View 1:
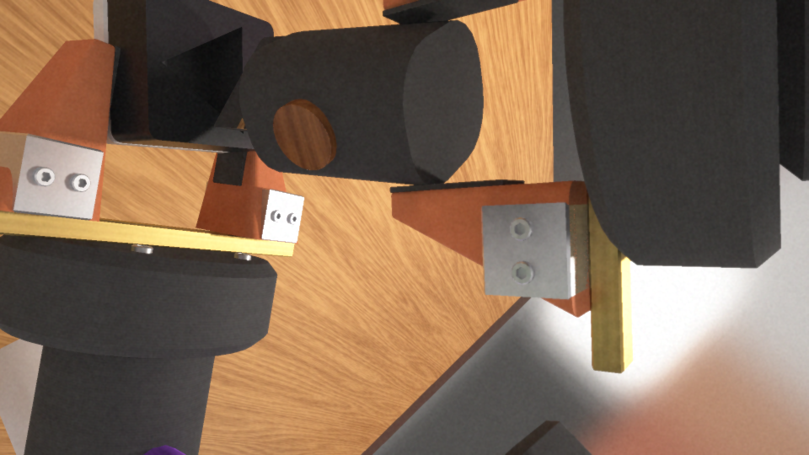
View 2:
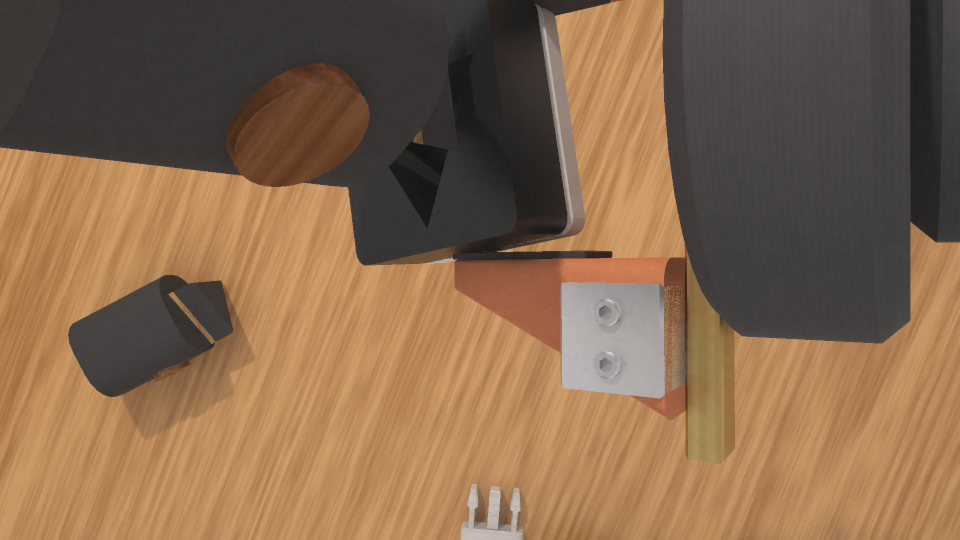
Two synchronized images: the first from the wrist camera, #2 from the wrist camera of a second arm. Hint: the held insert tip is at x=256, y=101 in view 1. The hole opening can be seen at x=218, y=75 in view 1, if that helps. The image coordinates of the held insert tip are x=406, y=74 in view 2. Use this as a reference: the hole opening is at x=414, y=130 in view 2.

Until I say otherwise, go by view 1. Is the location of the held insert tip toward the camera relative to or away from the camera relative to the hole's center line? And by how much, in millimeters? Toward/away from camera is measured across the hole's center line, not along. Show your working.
View 1: tip at x=256, y=101, hole at x=218, y=75
View 2: tip at x=406, y=74, hole at x=414, y=130
Let g be the gap along the axis, d the offset away from view 1's camera, and s the offset downward in view 1
s ≈ 8.4 mm
In view 1 it looks 8.5 mm out along the axis: 0.67 g + 0.74 d - 0.03 s = 8.5
In view 2 it looks -8.8 mm across the axis (down is positive): -0.79 d - 0.62 s = -8.8
Solving: g = 8.0 mm, d = 4.5 mm
So: Away, 4.5 mm

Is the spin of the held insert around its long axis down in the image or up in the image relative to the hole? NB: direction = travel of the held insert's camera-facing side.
Down

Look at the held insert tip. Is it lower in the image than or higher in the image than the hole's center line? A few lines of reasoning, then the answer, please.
Tip at x=256, y=101, hole at x=218, y=75
Gap along the axis ≈ 7.9 mm
Pushed straight in, it lands at x=236, y=103
Its miss has a component of 30.9 px down in the image
Scale that way ≈ 3.66 px/mm
Offset = 30.9 / 3.66 = 8.4 mm
So: Lower
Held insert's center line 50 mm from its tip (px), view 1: x=408, y=103
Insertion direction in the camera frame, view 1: [-0.86, -0.03, 0.51]
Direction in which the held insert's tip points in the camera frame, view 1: [-0.86, -0.12, 0.50]
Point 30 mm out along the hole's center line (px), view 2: x=270, y=103
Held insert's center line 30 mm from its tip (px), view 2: x=255, y=21
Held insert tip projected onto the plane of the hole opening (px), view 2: x=438, y=83
